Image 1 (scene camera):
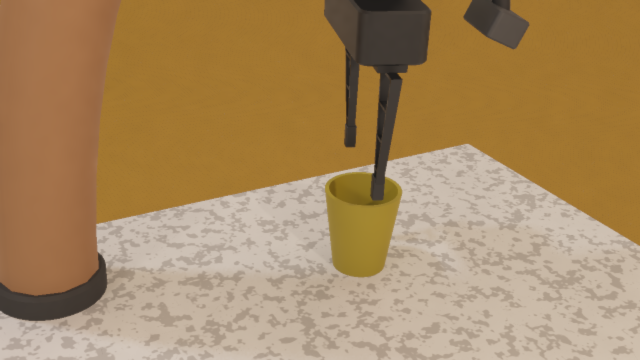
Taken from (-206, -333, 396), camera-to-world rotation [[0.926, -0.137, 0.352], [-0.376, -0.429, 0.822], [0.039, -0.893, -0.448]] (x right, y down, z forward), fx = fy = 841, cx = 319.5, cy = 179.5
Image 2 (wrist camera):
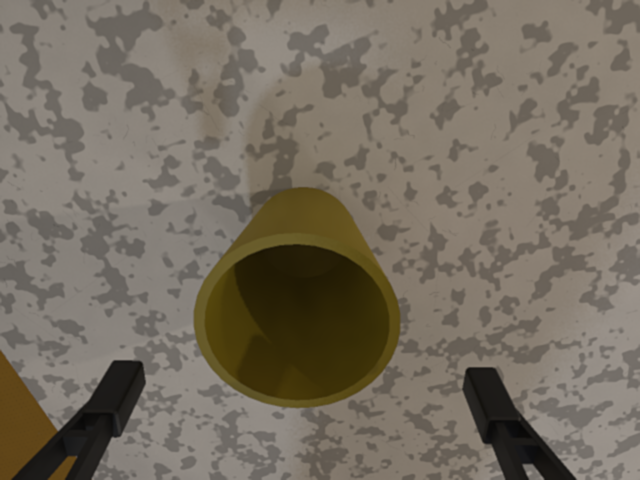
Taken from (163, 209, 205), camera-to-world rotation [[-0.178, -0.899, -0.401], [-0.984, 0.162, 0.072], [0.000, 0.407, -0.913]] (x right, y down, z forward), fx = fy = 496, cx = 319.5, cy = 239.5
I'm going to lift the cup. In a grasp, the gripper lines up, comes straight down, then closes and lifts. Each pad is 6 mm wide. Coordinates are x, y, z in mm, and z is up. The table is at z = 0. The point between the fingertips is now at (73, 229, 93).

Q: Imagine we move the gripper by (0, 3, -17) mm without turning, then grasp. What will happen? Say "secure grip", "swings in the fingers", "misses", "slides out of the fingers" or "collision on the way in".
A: misses
